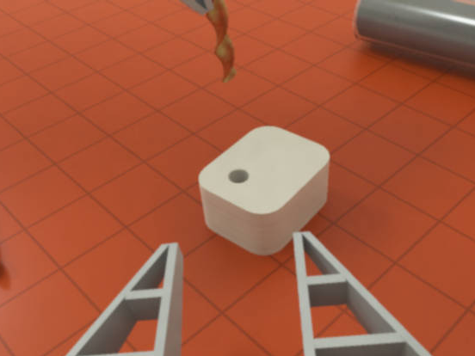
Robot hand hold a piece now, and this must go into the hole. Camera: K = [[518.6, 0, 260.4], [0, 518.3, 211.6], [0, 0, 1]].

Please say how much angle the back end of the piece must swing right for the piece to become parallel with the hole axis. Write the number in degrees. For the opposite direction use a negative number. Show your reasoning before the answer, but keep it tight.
Bottom at [229, 76]
20 mm back along its center line: [219, 27]
If it were straight, that would be at [222, 7]
The difference has a component of 4.9 px left
At about 3.93 px/mm, that's 4.9 / 3.93 = 1.2 mm
Its back end leans asin(1.2 / 20) = 3° that way, so its bottom points right
Answer: 3
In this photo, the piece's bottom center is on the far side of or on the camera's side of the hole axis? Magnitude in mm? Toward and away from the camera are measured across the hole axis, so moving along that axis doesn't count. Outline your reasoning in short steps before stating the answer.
Bottom at [229, 76], hole at [238, 175]
Gap along the axis ≈ 30.3 mm
Pushed straight in, it lands at [236, 159]
Its miss has a component of 16.5 px away from the camera
Scale that way ≈ 1.99 px/mm
Offset = 16.5 / 1.99 = 8.3 mm
Answer: far side, 8.3 mm
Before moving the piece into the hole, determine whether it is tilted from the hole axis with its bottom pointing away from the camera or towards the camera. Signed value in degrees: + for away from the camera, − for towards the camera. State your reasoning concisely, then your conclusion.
If it were straight, the piece would be seen about 60° from end-on
It's seen about 38° from end-on
Its back end leans 60 - 38 = 22° towards the camera, so its bottom points away from the camera
Answer: 22
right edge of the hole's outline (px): [249, 174]
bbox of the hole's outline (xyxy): [228, 169, 249, 182]
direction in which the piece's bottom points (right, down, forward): [0.06, 0.38, 0.92]
